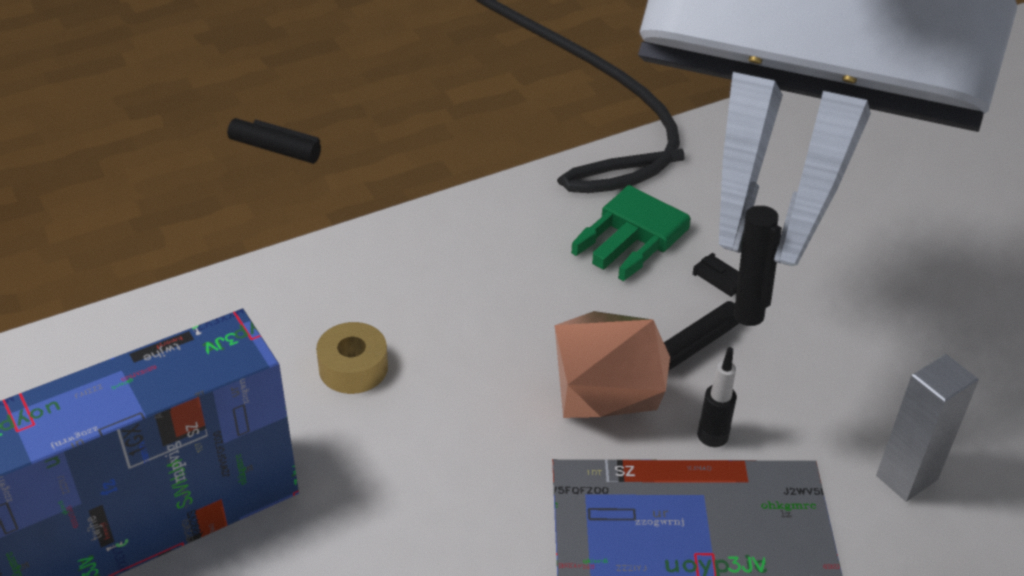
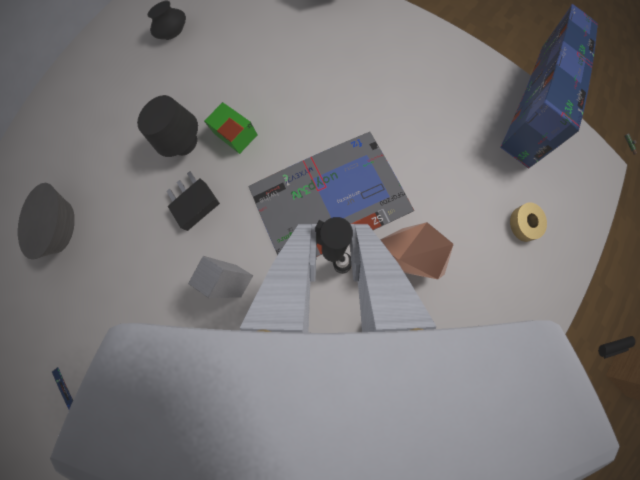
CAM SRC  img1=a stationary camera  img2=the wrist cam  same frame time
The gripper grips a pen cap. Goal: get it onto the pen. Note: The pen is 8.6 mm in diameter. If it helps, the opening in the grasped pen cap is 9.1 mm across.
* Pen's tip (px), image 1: x=730, y=349
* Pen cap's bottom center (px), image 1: x=749, y=316
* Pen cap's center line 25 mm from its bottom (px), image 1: x=755, y=268
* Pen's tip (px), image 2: x=342, y=256
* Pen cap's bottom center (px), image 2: x=333, y=250
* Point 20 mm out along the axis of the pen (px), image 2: x=342, y=252
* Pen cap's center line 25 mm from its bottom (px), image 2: x=334, y=243
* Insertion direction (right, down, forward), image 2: [0.06, 0.16, 0.99]
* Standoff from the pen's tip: 21.9 mm
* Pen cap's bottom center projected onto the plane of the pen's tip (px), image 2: x=334, y=255
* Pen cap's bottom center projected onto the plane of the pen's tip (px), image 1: x=740, y=354
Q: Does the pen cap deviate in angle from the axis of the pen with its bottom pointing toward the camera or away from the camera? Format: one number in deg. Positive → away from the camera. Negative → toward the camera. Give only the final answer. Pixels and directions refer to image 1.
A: -1
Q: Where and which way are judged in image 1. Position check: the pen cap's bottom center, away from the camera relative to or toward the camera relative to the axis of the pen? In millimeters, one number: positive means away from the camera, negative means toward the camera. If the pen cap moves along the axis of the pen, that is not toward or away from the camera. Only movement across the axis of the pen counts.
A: -1.6
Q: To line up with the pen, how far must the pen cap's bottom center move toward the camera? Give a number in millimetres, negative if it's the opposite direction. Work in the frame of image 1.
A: -1.6
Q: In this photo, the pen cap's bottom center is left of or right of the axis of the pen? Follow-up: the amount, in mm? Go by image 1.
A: Right, 4.5 mm
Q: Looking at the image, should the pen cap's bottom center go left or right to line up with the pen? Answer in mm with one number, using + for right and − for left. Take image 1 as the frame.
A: -4.5
